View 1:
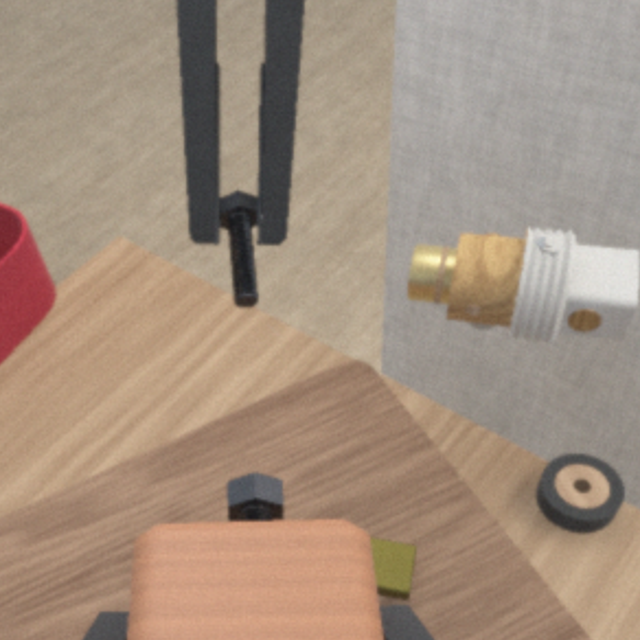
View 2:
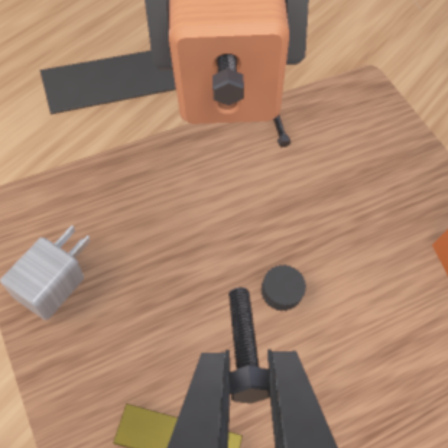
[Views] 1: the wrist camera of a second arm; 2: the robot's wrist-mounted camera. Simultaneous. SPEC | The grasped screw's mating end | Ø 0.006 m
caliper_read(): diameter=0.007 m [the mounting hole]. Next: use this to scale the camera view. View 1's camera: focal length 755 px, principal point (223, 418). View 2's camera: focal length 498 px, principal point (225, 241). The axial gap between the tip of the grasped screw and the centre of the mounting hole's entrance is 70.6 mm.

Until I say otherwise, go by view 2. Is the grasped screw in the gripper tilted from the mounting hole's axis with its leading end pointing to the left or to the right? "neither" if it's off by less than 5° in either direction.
neither

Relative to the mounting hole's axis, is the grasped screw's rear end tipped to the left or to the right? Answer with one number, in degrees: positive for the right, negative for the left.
3

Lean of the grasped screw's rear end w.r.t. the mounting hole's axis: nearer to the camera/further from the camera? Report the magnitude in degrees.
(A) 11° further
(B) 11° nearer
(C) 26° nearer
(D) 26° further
B

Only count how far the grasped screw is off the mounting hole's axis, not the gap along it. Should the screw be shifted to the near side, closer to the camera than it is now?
No

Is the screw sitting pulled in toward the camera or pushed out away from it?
Pulled in toward the camera, 3 mm.
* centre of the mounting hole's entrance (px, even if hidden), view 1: (257, 595)
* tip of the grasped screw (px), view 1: (246, 302)
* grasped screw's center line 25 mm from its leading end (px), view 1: (238, 216)
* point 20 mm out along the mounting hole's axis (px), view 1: (254, 499)
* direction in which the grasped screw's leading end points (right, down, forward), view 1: [0.06, 0.91, -0.41]
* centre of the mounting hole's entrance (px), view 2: (227, 104)
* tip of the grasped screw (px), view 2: (238, 292)
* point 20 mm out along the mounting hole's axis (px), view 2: (230, 151)
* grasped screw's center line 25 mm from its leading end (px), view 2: (249, 379)
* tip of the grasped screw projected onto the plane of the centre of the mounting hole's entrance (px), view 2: (228, 97)
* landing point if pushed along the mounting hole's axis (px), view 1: (255, 588)

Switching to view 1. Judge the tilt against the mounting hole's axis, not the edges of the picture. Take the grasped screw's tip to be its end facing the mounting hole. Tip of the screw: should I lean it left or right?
Left.

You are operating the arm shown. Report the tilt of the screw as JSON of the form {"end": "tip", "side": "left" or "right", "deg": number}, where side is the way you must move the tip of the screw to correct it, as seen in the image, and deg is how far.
{"end": "tip", "side": "left", "deg": 3}
